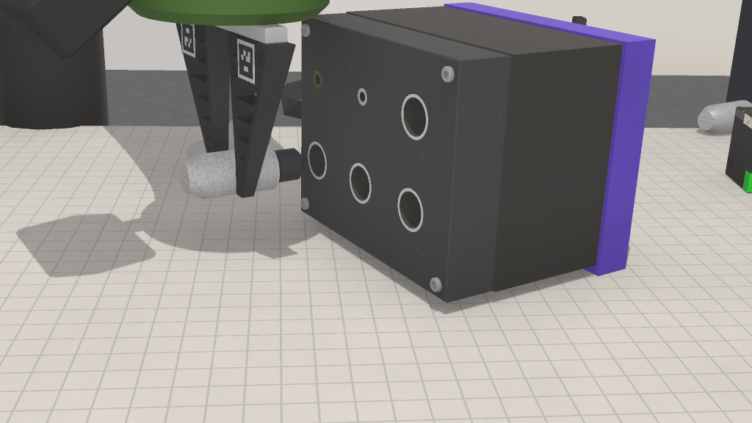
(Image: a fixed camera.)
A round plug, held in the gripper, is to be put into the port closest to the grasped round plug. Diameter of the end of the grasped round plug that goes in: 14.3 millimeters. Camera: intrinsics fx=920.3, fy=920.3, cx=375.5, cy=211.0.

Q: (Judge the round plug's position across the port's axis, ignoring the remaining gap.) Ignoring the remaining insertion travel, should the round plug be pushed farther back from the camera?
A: No.
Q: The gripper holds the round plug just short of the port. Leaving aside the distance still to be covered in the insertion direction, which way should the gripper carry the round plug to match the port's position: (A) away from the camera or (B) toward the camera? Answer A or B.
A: B
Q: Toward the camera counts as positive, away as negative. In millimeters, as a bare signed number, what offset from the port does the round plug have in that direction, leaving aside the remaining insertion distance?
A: -8
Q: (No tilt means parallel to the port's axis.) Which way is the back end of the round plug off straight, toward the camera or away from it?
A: Away from the camera, by 2°.
